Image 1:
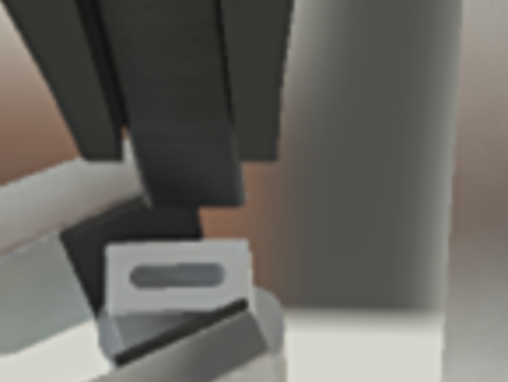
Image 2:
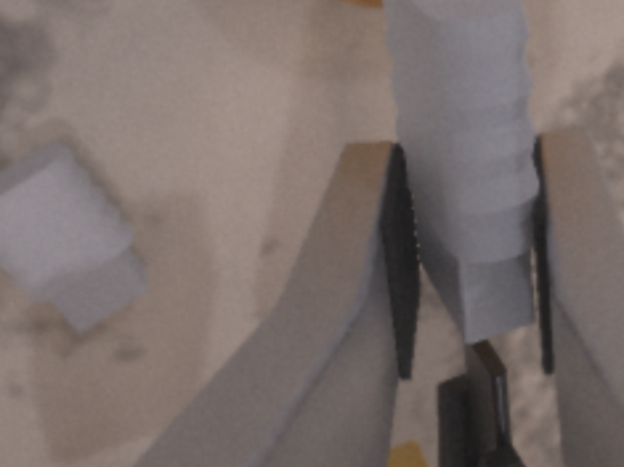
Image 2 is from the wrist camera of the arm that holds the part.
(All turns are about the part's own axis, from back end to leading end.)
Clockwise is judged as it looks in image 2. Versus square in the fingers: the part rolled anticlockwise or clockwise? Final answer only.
Anticlockwise
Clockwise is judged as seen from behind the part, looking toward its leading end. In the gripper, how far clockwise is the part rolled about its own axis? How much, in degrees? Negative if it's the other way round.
-22
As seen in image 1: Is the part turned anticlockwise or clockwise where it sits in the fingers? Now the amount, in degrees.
22° clockwise
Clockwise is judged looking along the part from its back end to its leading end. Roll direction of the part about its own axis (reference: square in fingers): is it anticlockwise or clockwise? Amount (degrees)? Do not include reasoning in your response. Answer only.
22° anticlockwise
